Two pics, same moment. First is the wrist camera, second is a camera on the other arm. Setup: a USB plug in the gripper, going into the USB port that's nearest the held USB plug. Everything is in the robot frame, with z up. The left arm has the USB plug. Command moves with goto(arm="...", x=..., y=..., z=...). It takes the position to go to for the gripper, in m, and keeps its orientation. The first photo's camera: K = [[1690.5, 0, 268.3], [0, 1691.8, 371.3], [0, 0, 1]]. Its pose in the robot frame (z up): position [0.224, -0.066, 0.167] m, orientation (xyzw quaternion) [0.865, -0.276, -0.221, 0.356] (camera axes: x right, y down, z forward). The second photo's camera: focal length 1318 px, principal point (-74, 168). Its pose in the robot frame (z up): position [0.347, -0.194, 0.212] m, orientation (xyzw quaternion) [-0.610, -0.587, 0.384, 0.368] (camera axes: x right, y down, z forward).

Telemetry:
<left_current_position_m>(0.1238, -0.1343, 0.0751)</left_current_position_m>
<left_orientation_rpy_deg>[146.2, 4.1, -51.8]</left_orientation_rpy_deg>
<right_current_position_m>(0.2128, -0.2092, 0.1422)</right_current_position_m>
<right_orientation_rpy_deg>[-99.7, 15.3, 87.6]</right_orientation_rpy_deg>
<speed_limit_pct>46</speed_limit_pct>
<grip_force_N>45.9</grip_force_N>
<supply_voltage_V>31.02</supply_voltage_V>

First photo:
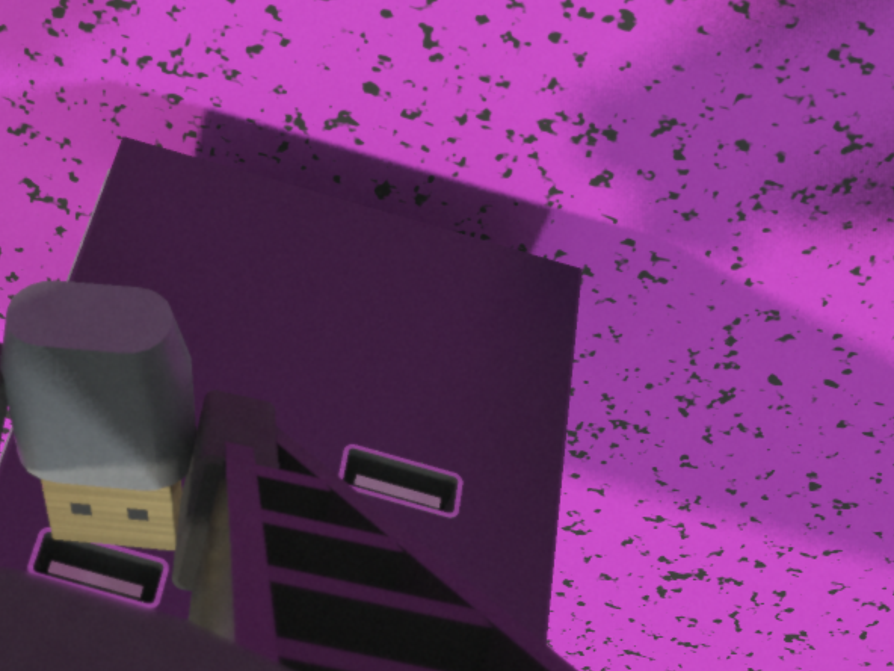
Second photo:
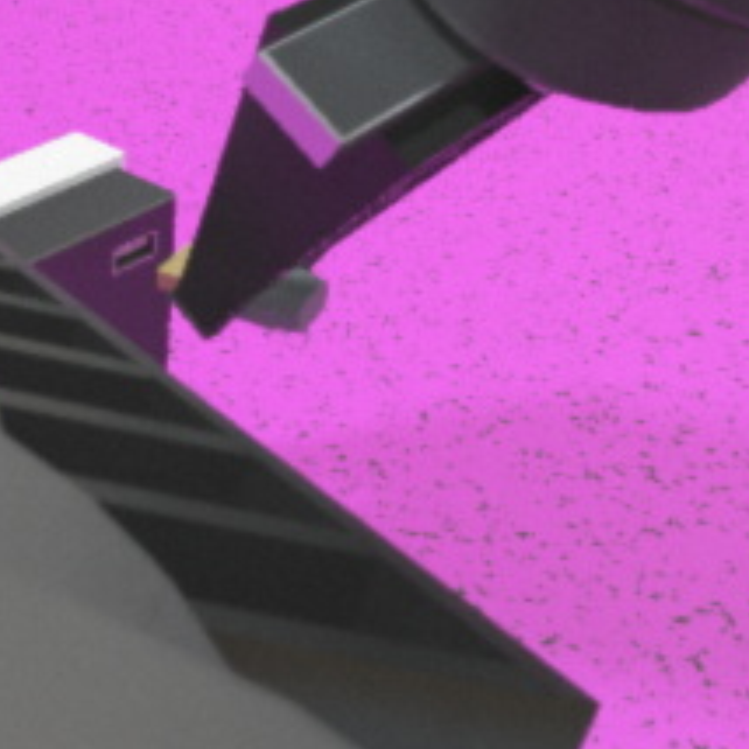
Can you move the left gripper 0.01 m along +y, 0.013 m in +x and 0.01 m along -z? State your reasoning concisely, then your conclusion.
Now at (0.1238, -0.1343, 0.0751)
Move by (0.0130, 0.0100, -0.0100)
x: 0.1238 + 0.0130 = 0.1368
y: -0.1343 + 0.0100 = -0.1243
z: 0.0751 - 0.0100 = 0.0651
Answer: goto(arm="left", x=0.1368, y=-0.1243, z=0.0651)
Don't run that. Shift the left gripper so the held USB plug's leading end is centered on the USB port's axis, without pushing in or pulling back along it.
goto(arm="left", x=0.1232, y=-0.1335, z=0.0730)
